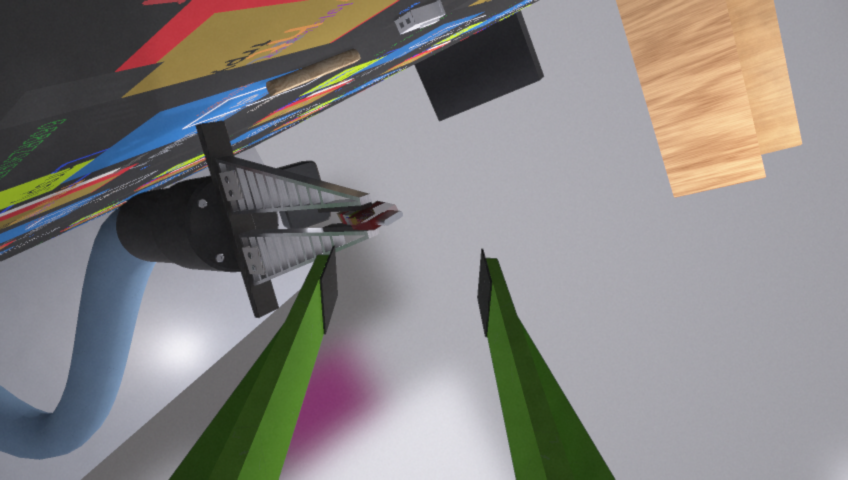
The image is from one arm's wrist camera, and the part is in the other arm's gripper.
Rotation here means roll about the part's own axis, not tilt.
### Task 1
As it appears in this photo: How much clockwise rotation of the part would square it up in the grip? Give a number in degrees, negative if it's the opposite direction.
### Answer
13.6

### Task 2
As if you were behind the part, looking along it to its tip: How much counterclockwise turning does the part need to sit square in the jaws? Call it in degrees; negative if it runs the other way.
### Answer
13.6

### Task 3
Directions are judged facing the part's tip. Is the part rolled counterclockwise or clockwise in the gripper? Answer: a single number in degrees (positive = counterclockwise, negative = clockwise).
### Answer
13.6

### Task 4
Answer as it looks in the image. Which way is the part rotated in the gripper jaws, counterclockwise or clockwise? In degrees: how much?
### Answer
Counterclockwise, 13.6°
